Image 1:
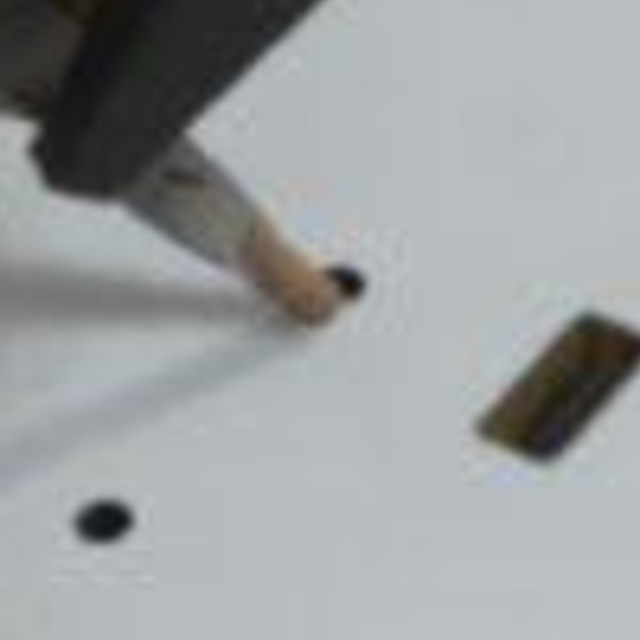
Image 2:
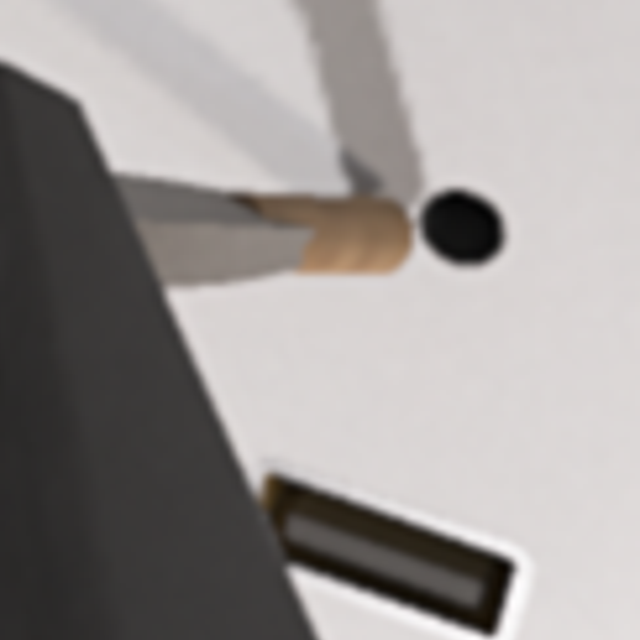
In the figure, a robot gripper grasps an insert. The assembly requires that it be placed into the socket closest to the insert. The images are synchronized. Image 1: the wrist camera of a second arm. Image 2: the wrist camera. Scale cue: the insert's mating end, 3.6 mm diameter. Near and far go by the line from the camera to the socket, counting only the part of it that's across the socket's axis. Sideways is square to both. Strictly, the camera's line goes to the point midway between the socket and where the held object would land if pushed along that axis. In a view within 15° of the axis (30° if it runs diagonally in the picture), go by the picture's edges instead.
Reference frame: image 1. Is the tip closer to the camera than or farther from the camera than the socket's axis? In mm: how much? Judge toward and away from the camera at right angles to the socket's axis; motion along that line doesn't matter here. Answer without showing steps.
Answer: Closer, 3.0 mm

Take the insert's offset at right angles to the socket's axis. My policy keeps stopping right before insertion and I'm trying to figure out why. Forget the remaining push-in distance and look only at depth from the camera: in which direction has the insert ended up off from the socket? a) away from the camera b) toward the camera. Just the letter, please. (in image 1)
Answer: b

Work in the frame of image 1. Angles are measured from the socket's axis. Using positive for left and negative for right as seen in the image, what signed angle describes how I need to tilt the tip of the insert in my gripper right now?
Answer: 30.8°

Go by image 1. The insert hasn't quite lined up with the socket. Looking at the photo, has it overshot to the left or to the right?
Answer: It has overshot to the left.

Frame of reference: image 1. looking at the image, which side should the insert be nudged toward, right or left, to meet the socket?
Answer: right

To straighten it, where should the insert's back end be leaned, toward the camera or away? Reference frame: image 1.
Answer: It should be leaned away from the camera.

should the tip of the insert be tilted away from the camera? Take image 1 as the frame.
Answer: no
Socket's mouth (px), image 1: (337, 285)
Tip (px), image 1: (322, 306)
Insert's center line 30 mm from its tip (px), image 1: (53, 89)
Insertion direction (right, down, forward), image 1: [0.14, 0.74, 0.65]
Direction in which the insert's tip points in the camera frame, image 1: [0.63, 0.48, 0.61]
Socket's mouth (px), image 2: (462, 228)
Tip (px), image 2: (384, 236)
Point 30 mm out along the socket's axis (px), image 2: (235, 588)
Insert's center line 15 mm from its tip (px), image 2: (161, 229)
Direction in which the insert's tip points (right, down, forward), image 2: [0.75, 0.03, 0.66]
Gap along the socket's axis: 1.0 mm
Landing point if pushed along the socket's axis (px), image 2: (391, 226)
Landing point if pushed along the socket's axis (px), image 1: (323, 317)

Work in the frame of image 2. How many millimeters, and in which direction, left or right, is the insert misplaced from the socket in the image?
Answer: 2.7 mm, left

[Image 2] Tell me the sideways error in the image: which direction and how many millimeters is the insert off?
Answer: Left, 2.7 mm
